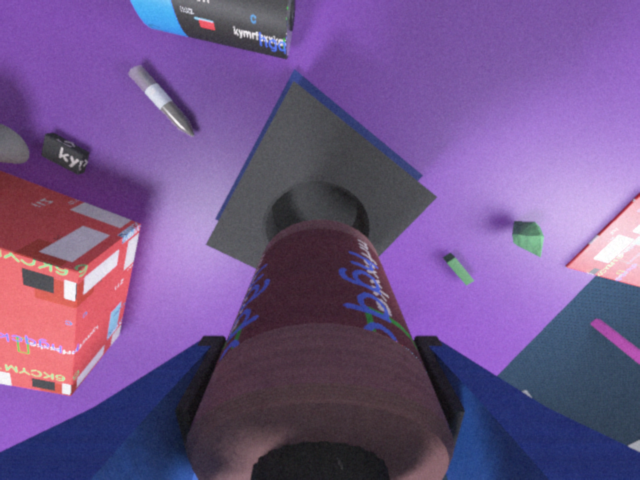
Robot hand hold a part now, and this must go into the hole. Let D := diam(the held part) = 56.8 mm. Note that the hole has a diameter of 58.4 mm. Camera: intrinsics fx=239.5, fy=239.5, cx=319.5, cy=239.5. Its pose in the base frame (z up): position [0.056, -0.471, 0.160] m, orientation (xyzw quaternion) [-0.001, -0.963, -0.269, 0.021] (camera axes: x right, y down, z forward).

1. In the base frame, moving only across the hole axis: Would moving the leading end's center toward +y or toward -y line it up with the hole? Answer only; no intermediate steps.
-y

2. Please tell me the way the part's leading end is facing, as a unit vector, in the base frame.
[-0.04, 0.07, -1.00]

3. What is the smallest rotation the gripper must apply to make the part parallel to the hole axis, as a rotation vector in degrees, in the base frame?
[-4, -2, 0]

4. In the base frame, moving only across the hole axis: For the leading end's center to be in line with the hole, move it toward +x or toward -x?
+x

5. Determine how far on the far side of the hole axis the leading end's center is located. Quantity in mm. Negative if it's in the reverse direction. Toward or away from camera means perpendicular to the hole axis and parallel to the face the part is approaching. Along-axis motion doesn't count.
4.1

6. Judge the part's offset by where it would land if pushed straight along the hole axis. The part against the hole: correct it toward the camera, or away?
toward the camera

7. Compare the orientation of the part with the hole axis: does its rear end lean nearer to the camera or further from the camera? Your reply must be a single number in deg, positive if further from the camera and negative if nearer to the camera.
-4

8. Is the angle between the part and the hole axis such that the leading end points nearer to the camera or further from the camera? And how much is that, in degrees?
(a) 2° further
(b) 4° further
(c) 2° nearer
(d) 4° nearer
b

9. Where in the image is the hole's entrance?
(316, 233)

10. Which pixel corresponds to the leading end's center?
(320, 272)

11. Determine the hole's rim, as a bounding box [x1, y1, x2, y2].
[265, 184, 366, 272]

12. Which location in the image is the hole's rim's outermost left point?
(265, 236)

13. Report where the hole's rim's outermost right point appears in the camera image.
(366, 230)

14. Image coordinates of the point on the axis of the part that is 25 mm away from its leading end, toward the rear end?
(320, 310)

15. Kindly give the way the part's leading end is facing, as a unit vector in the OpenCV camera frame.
[0.00, -0.46, 0.89]

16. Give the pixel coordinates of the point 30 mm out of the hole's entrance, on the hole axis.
(317, 265)

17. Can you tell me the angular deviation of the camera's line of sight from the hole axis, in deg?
30

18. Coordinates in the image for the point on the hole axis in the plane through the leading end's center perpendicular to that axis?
(317, 265)
